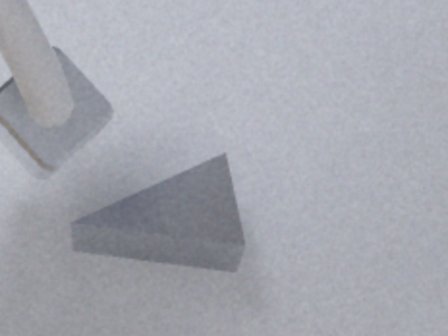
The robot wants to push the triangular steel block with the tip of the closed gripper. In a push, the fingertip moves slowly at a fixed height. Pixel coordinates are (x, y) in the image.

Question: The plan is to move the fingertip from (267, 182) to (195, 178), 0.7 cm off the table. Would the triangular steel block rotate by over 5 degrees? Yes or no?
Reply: Yes
